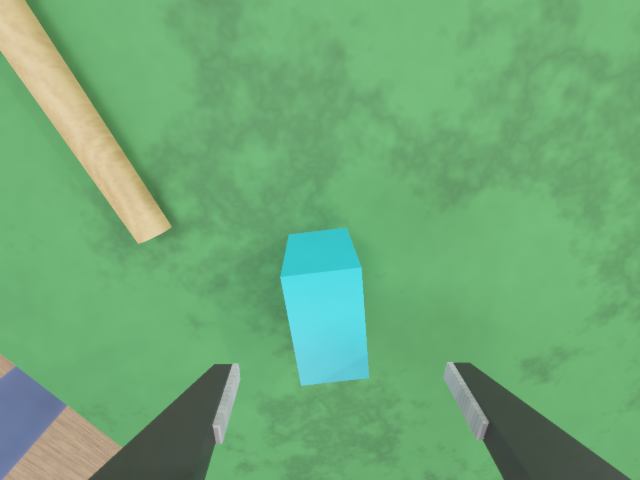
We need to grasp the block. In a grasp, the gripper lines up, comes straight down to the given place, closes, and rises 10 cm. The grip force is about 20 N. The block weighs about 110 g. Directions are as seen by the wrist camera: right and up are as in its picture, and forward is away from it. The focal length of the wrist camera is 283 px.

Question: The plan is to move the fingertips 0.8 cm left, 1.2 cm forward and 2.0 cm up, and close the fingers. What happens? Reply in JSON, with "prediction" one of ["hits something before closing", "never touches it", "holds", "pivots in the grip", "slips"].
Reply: {"prediction": "never touches it"}
